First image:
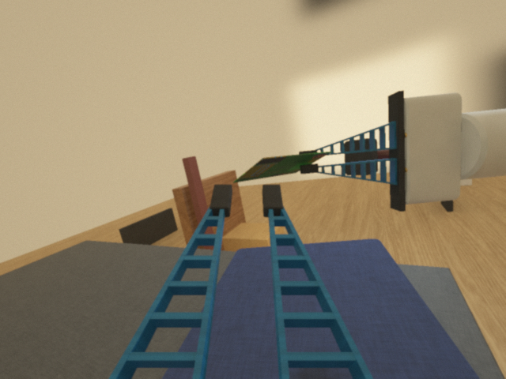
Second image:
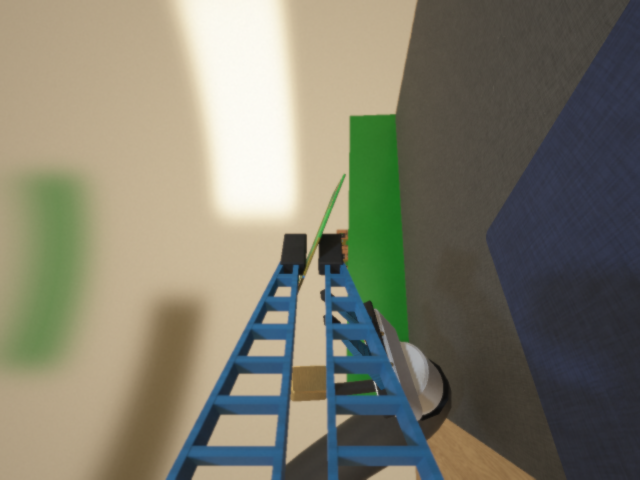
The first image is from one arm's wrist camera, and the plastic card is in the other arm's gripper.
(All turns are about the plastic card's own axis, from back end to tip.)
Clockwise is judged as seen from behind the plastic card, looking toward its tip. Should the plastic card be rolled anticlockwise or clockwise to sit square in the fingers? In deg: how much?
Anticlockwise, 22 degrees
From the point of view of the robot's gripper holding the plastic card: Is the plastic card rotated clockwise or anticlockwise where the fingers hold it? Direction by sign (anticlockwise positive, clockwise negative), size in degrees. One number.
-22
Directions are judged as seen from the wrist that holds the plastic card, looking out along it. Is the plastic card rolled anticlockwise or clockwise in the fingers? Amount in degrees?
Clockwise, 22 degrees
